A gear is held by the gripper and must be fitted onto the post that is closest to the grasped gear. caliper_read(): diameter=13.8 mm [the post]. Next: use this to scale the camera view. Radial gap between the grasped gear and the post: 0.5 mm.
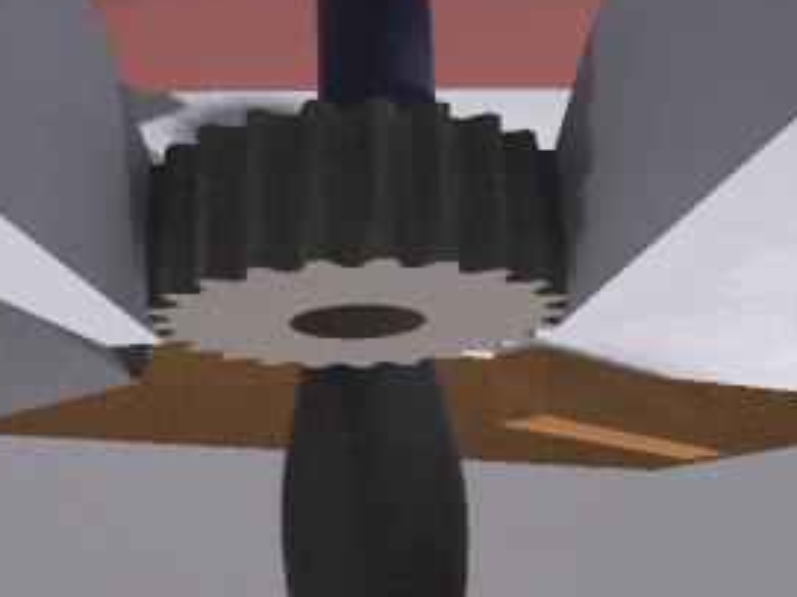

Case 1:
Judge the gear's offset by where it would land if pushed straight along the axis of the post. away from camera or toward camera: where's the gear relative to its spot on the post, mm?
toward camera, 3 mm

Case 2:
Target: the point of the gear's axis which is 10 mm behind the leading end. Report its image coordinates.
(356, 271)

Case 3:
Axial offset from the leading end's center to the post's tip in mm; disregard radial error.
11 mm

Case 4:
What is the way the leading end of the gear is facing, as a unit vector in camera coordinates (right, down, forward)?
[-0.02, -0.95, 0.30]

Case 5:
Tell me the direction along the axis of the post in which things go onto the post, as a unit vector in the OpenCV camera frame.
[-0.02, -0.95, 0.30]

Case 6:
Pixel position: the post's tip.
(377, 107)

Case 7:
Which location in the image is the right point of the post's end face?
(436, 105)

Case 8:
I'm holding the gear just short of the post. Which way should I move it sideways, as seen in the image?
Right.

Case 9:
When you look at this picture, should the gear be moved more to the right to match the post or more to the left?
right

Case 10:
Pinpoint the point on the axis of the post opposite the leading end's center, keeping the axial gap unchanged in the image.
(380, 195)

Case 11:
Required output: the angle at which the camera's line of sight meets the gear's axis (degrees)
69

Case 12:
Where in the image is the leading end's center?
(353, 185)

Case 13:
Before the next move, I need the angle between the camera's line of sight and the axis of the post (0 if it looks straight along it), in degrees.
65

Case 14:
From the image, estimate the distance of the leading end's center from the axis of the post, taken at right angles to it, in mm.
4
